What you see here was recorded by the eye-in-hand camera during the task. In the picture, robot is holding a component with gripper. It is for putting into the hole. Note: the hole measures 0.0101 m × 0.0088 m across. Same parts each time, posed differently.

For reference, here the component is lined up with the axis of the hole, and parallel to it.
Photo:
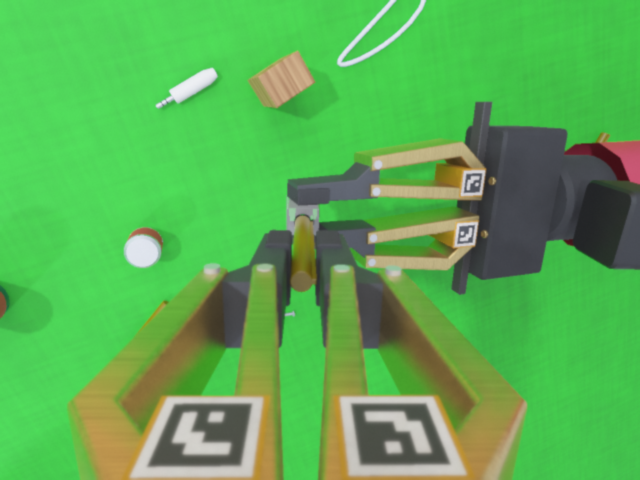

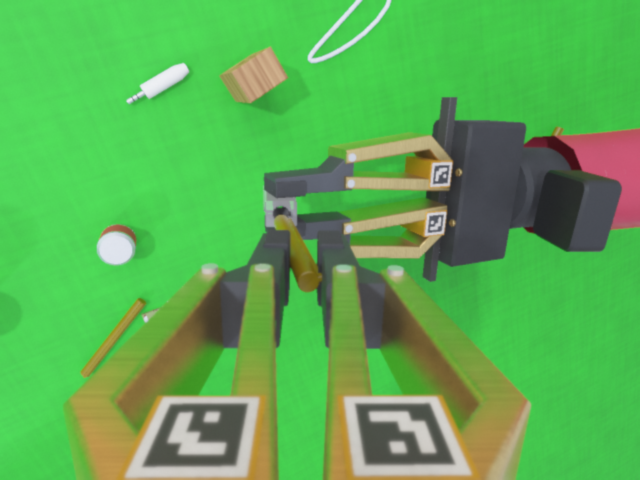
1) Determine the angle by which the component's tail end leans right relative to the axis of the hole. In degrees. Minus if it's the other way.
6
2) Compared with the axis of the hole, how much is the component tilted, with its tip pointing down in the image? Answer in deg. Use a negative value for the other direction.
0
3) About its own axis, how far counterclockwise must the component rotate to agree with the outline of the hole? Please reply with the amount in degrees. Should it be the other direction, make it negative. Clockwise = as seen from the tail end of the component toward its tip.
-13
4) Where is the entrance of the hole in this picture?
[281, 214]
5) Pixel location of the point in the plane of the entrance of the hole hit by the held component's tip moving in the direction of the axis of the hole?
[280, 217]

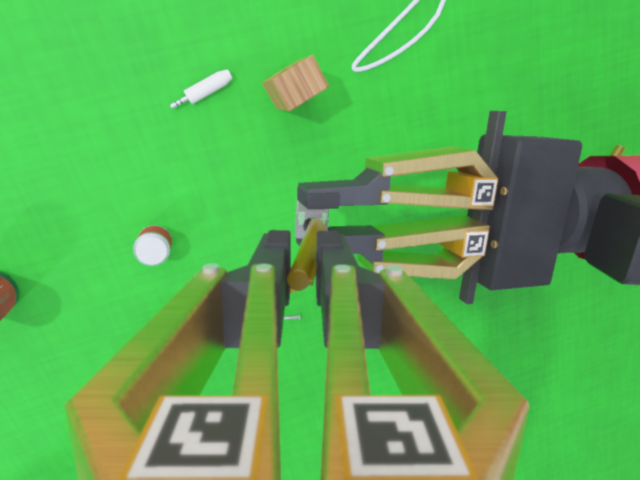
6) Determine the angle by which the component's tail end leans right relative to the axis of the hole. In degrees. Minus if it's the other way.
-4
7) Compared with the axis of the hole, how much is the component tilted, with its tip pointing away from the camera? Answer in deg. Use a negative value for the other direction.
1
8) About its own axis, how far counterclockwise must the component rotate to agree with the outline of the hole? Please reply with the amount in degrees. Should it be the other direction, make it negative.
6
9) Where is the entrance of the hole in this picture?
[311, 226]
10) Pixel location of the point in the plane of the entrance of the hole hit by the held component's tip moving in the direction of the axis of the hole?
[316, 225]

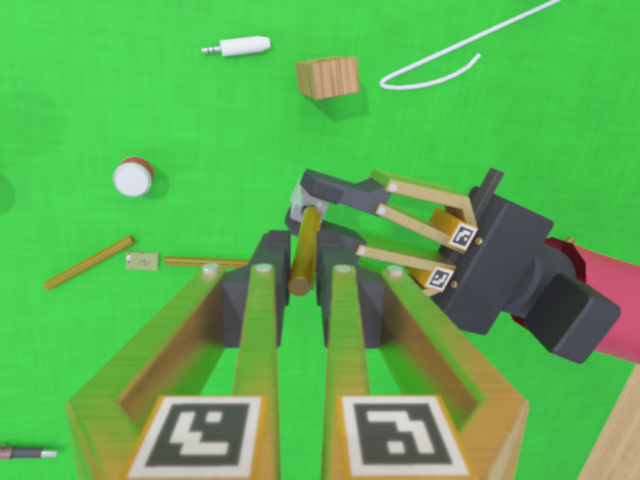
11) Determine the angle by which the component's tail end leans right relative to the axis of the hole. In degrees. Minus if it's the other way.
-4
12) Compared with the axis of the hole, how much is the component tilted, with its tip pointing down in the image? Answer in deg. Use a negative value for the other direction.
-5
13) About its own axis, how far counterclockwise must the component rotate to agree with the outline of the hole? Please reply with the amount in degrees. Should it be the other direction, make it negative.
-22
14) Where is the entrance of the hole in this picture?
[309, 212]
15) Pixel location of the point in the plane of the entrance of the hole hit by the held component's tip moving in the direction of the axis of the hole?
[311, 208]

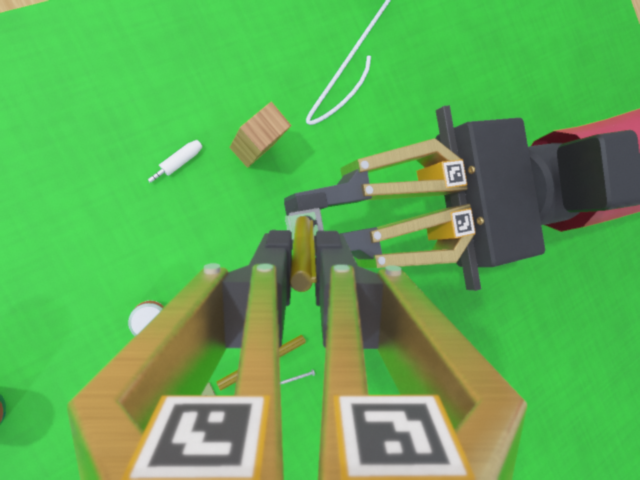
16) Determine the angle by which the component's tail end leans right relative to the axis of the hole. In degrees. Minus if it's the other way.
-3
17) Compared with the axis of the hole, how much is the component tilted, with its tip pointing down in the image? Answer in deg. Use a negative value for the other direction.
-18
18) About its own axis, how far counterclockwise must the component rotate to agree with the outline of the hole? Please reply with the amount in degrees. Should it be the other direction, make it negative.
2
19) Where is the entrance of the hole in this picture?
[306, 223]
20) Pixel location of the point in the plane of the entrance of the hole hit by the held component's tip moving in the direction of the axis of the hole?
[302, 223]
